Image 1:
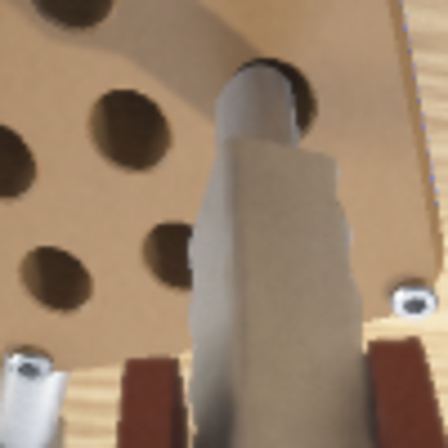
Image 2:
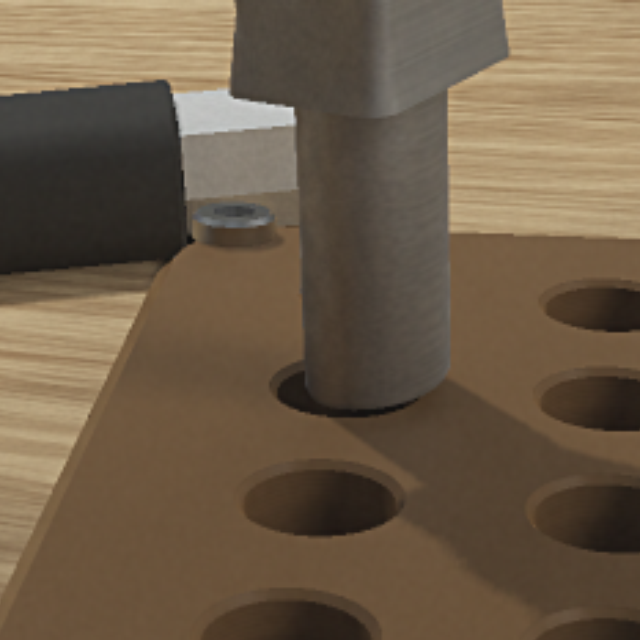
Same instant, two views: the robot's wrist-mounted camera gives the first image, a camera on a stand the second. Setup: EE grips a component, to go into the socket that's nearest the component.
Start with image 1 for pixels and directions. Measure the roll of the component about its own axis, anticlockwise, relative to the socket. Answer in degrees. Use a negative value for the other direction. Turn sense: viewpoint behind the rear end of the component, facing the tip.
-29
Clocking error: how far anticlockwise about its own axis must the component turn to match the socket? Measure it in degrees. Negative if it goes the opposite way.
+29
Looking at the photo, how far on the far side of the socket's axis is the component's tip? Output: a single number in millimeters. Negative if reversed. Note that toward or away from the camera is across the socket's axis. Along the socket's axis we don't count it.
0
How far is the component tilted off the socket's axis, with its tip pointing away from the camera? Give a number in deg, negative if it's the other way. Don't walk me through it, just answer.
+5
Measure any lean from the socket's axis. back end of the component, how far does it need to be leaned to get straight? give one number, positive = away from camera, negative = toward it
+5°
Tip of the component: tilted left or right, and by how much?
Left by 2°
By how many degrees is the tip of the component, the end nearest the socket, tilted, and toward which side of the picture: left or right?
2° to the left
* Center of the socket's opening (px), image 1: (272, 103)
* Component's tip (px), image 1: (253, 106)
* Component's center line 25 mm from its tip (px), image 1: (263, 228)
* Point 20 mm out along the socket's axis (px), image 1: (275, 208)
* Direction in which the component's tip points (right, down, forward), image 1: [-0.05, -0.69, 0.73]
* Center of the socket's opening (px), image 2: (346, 385)
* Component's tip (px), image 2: (378, 379)
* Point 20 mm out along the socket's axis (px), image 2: (356, 104)
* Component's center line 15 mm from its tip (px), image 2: (373, 173)
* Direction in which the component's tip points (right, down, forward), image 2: [0.07, 0.89, 0.46]
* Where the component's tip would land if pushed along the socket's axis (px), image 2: (378, 390)
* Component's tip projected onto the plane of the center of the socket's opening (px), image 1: (253, 102)
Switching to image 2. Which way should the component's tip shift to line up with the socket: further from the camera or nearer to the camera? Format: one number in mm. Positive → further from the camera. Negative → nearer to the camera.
+1
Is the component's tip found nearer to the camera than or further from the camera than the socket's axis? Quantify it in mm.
Nearer, 1 mm
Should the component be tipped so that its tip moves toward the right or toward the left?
Its tip should move toward the left.
